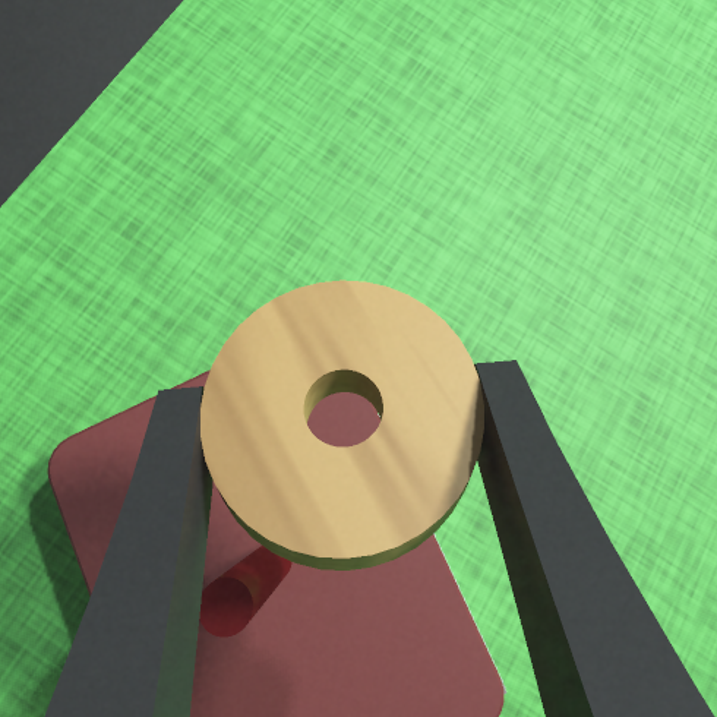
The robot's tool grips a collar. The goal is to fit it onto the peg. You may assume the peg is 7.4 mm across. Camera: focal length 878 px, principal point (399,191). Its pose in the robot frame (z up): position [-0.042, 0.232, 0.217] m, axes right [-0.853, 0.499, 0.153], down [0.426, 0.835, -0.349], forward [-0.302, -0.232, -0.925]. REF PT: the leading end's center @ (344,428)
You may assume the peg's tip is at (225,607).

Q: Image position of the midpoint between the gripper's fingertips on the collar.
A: (342,409)
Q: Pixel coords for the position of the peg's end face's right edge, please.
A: (253,606)
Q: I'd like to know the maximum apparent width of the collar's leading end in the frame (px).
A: 268
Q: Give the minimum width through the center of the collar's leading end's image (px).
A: 261
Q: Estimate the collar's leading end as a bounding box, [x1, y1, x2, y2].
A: [209, 307, 476, 570]
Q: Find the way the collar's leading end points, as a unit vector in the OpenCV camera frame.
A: [-0.05, 0.54, 0.84]
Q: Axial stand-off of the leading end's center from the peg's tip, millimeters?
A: Hard to tell when looking along the axis: probably 7 to 21 mm. A side view would help.
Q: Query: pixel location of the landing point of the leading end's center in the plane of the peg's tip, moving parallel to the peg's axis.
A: (347,431)
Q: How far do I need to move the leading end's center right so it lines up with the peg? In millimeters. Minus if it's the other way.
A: -15.9
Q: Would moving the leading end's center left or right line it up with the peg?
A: left
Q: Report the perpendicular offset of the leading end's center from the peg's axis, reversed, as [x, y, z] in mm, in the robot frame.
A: [24.9, 11.7, -3.5]
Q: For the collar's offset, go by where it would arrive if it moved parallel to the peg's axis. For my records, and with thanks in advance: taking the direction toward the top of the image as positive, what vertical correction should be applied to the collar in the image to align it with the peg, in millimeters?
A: -22.7 mm
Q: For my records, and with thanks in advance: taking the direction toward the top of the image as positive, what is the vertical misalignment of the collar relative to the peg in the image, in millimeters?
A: +22.7 mm
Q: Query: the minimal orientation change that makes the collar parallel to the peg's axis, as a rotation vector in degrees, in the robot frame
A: [-13, 9, 2]
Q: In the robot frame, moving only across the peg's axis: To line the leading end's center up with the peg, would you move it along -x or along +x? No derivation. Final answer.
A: +x
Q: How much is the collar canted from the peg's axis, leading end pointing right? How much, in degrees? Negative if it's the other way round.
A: -1.4
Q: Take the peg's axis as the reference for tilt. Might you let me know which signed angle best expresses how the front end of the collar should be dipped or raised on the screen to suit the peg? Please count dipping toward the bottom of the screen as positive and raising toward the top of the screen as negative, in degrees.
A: -15.6°
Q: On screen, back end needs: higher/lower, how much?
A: Lower, 15.6°
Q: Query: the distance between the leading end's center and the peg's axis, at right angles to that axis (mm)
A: 27.8
